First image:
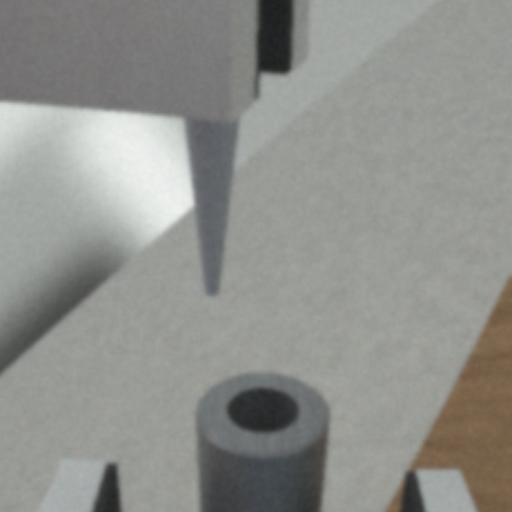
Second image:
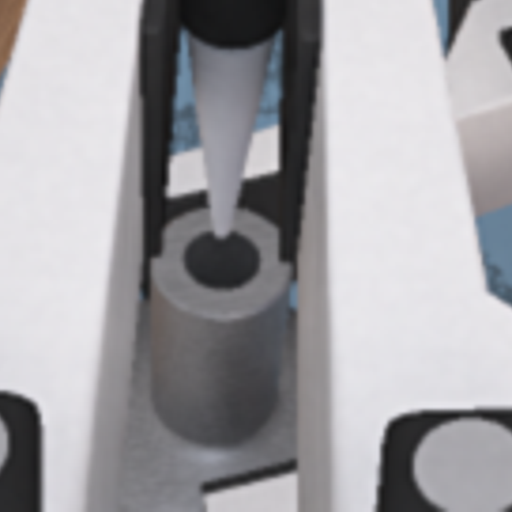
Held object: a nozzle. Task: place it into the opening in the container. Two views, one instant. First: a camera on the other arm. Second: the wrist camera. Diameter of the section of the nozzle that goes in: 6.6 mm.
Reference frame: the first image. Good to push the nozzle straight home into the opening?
No. Shift the nozzle 5 mm right and 2 mm closer to the camera. Then push it straight in.
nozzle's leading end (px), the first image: (212, 292)
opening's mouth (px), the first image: (263, 409)
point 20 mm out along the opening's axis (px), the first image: (268, 222)
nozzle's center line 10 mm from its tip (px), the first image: (211, 190)
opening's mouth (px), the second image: (222, 259)
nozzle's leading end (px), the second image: (221, 230)
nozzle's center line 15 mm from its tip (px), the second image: (226, 119)
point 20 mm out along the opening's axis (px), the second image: (230, 125)
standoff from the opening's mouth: 12 mm
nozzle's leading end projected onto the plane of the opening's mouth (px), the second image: (217, 305)
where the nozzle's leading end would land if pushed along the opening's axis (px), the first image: (213, 397)
